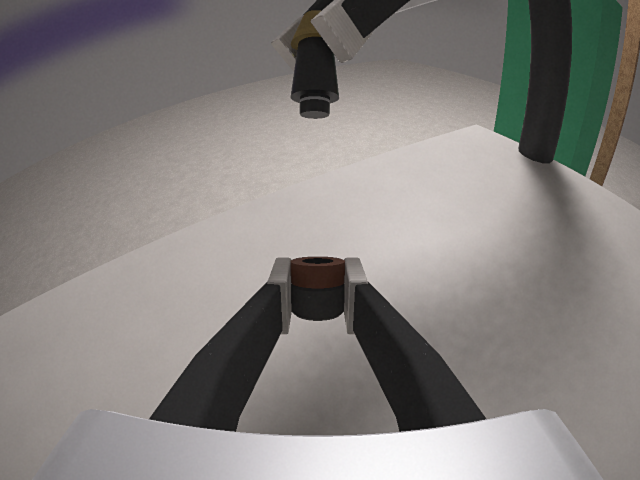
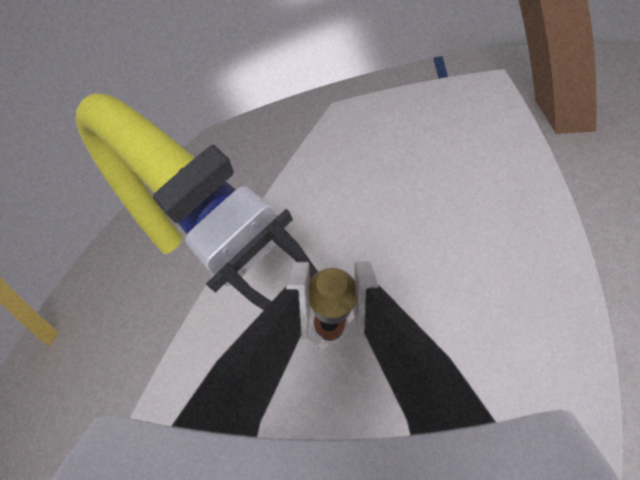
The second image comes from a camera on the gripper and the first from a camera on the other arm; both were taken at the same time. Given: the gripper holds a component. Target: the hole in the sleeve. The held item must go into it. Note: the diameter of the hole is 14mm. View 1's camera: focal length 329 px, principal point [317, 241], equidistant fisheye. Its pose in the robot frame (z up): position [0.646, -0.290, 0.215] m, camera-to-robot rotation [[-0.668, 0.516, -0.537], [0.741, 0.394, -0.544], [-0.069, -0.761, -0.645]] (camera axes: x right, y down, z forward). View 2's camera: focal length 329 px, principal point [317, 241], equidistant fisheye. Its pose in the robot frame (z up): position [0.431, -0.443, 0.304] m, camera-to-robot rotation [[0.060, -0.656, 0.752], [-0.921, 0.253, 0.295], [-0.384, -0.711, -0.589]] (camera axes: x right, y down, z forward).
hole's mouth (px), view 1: [317, 260]
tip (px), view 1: [314, 115]
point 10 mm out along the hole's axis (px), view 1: [317, 238]
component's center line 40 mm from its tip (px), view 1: [315, 37]
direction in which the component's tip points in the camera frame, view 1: [-0.01, 0.99, 0.11]
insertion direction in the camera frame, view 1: [0.00, 0.99, 0.12]
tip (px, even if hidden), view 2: [332, 306]
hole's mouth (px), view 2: [329, 322]
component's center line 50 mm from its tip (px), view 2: [331, 284]
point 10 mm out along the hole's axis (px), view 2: [329, 320]
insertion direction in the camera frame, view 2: [0.05, 0.38, 0.92]
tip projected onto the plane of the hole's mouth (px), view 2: [332, 322]
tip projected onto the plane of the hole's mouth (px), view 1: [314, 260]

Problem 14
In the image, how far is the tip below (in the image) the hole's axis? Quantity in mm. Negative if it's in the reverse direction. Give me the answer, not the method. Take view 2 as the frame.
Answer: 0

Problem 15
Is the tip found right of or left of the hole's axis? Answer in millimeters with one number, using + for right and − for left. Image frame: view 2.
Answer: +2

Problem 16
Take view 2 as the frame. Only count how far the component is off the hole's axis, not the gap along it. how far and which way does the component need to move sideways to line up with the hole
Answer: 2 mm left

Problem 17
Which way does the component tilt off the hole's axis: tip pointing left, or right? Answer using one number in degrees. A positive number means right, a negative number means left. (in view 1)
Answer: -0.7

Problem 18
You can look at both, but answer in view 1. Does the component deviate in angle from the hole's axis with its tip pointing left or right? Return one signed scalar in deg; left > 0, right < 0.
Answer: +0.7
